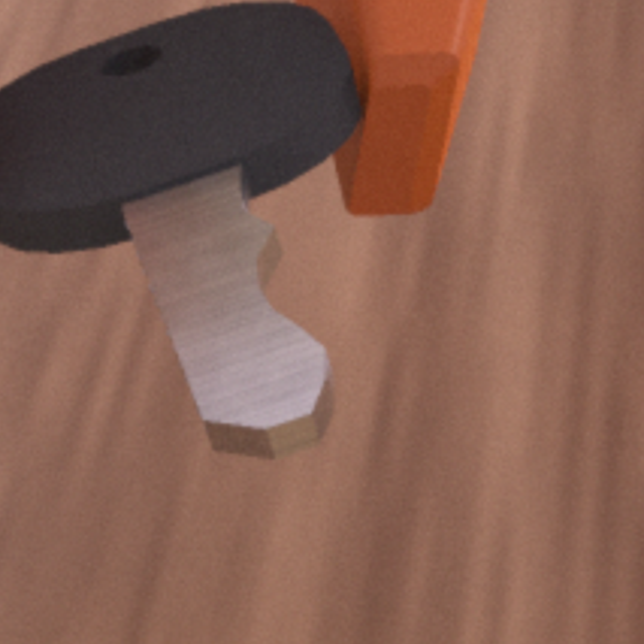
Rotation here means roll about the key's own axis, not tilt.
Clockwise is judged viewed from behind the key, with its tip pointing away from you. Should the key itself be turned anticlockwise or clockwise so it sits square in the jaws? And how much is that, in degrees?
Anticlockwise, 17.7 degrees

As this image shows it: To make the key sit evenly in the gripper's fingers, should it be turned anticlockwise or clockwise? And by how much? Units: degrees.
Clockwise, 17.7 degrees

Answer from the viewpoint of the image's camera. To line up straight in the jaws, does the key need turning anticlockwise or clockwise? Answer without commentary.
Clockwise

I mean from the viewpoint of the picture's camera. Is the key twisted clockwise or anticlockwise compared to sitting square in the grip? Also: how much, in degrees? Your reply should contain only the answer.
Anticlockwise, 17.7 degrees
